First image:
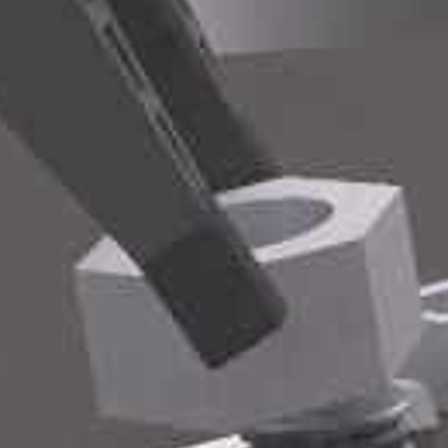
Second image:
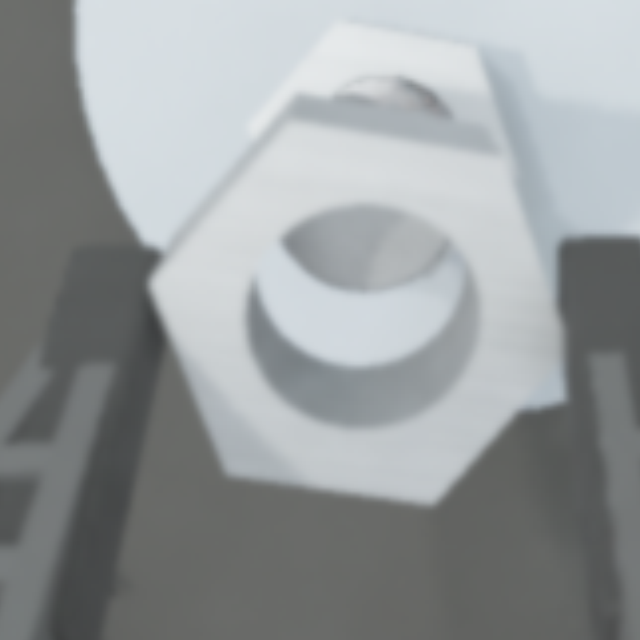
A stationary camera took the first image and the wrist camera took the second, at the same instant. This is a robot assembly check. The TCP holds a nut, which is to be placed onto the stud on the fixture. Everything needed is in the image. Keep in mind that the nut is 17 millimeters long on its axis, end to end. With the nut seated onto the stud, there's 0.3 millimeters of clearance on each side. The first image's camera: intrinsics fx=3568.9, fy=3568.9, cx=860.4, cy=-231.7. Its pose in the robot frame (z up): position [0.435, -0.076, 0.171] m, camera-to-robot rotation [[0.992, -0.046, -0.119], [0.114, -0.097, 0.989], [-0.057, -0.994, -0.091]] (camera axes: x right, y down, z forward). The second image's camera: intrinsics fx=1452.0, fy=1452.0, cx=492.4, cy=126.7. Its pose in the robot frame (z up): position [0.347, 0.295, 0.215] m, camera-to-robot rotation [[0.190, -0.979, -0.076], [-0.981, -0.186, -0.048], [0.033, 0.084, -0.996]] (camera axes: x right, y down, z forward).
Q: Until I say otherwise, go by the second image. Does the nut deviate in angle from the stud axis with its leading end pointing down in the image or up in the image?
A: up
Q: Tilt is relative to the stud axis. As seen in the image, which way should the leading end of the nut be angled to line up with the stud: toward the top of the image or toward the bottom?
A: bottom
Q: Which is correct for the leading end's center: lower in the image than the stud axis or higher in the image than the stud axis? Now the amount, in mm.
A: lower, 6.0 mm
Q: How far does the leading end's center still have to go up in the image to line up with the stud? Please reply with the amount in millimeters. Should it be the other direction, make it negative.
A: 6.0
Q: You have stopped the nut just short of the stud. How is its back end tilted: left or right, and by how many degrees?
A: Right, 4°
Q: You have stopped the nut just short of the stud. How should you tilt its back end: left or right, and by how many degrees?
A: Left, 4°
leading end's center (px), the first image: x=266, y=374
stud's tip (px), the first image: x=324, y=402
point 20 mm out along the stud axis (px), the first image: x=311, y=223
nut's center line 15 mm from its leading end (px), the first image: x=243, y=244
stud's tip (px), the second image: x=364, y=200
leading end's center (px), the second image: x=361, y=265
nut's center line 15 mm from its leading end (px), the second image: x=363, y=311
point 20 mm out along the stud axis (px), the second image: x=351, y=230
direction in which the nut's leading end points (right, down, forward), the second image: [-0.10, -0.17, 0.98]
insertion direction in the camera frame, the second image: [-0.03, -0.08, 1.00]
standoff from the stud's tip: 3.6 mm
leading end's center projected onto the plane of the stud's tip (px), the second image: x=363, y=259
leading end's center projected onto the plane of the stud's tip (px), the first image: x=269, y=406
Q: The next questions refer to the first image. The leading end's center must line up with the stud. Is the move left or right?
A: right
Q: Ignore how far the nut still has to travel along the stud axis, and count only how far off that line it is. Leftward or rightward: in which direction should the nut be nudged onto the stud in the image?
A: Rightward
